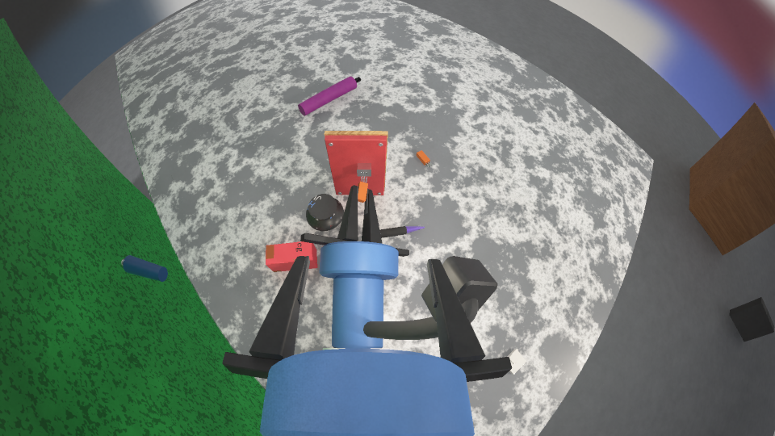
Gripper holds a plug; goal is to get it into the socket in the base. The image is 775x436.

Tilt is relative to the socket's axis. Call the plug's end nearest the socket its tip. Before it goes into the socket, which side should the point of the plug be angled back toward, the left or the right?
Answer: It should be angled back toward the left.

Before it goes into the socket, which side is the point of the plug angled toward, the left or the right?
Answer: It's angled toward the right.

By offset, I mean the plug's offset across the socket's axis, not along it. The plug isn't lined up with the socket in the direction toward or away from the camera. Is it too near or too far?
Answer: Too far

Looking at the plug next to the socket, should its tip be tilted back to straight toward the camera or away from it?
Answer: Its tip should be tilted back away from the camera.
